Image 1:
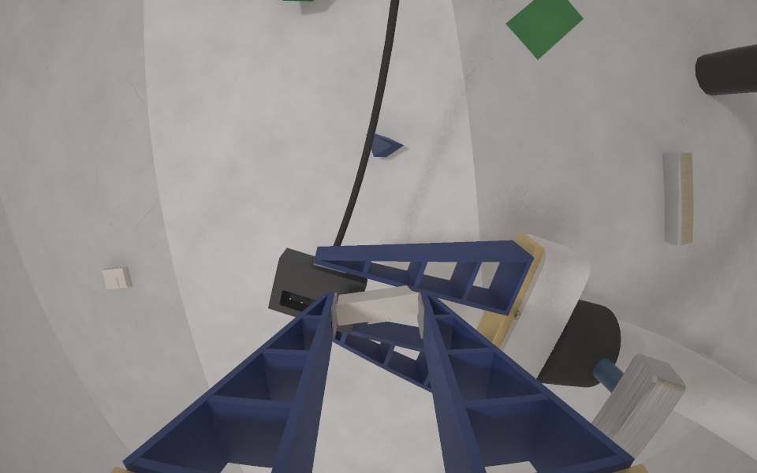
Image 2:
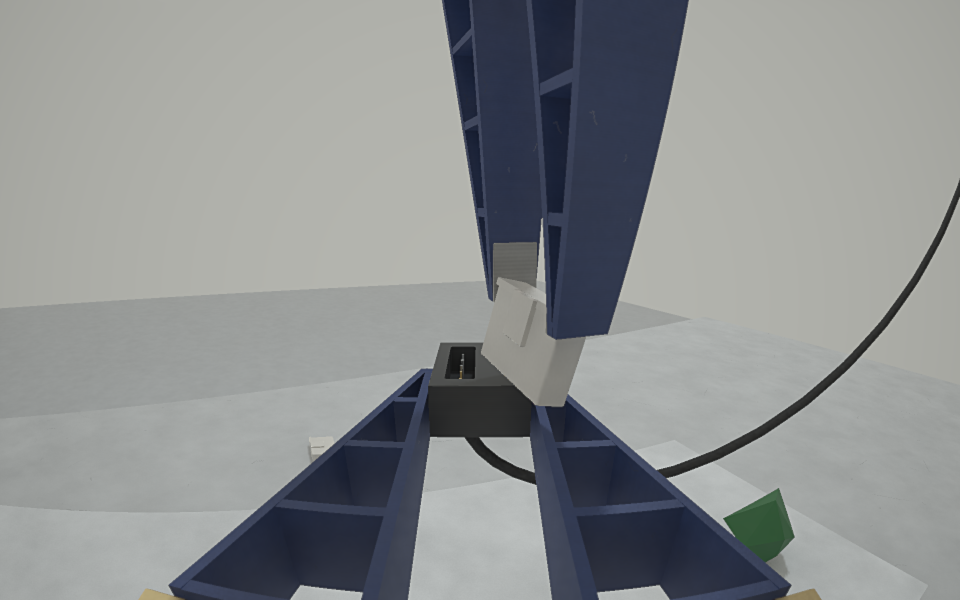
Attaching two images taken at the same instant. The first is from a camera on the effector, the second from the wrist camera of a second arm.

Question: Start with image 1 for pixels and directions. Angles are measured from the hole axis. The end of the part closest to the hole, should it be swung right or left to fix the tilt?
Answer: It should be swung right.
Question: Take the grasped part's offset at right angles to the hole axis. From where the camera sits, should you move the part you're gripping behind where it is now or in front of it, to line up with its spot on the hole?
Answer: Behind
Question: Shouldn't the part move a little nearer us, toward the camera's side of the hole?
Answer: No
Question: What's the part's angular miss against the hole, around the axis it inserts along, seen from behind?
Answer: 24 degrees counterclockwise
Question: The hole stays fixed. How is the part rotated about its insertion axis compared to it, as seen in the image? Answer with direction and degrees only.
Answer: counterclockwise 24 degrees
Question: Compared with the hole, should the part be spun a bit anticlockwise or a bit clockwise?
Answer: clockwise
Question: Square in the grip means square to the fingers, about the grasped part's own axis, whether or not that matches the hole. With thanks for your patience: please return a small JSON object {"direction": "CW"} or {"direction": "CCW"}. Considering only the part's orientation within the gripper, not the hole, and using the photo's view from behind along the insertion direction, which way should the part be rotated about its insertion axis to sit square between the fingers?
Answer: {"direction": "CW"}
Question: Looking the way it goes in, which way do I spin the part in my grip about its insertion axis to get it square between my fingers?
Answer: Clockwise
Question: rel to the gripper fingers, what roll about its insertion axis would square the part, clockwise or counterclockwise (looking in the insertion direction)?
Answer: clockwise
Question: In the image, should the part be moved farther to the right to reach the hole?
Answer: No
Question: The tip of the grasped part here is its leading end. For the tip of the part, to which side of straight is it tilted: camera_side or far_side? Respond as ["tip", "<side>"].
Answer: ["tip", "far_side"]
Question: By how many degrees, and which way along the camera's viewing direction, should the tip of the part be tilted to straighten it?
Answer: 15° toward the camera
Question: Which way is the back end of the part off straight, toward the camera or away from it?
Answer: Toward the camera, by 15°.
